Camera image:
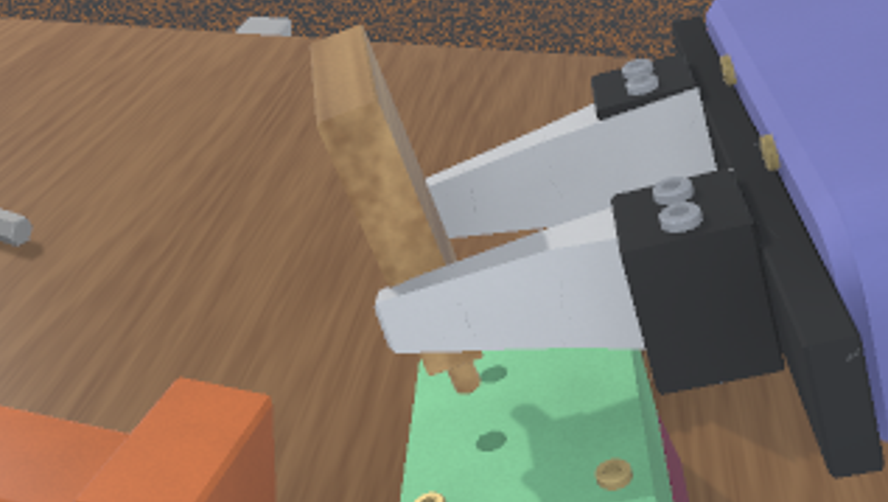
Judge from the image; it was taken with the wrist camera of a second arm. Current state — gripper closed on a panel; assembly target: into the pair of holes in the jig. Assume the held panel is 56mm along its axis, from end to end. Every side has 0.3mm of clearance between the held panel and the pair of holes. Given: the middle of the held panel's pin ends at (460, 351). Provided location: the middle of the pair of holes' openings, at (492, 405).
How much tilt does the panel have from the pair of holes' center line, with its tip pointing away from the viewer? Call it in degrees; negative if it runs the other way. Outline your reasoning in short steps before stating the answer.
Tip at (460, 351)
50 mm back along its center line: (355, 105)
If it were straight, that would be at (370, 87)
The difference has a component of 10.6 px toward the viewer
At about 1.95 px/mm, that's 10.6 / 1.95 = 5.4 mm
Its tail end leans asin(5.4 / 50) = 6° that way, so its tip points away from the viewer
Answer: 6
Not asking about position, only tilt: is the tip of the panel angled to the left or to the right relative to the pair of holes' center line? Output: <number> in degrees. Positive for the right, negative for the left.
3
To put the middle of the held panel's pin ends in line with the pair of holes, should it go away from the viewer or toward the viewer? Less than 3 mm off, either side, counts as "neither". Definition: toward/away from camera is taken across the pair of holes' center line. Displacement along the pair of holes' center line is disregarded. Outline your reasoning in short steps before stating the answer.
Tip at (460, 351), pair of holes at (492, 405)
Gap along the axis ≈ 12.3 mm
Pushed straight in, it lands at (479, 408)
Its miss has a component of 1.2 px away from the viewer
Scale that way ≈ 3.26 px/mm
Offset = 1.2 / 3.26 = 0.4 mm
Answer: neither
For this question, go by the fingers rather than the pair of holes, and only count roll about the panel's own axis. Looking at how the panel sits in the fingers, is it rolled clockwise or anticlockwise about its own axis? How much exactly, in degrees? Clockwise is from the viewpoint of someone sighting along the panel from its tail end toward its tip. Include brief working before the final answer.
Across its tip, its midline runs from (448, 355) to (472, 346)
Square in the fingers, that would run from (447, 354) to (472, 348)
So it's rolled about 10° anticlockwise
Answer: anticlockwise, 10°
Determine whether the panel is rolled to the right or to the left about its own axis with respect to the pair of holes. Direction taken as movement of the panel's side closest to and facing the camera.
right
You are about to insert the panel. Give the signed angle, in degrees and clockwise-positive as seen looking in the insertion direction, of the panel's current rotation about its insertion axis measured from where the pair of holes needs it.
-10°
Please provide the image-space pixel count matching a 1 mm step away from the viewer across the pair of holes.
3.3
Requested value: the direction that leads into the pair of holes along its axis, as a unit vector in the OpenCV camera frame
[0.30, 0.88, 0.37]
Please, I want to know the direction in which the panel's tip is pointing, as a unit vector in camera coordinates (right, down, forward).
[0.34, 0.82, 0.46]
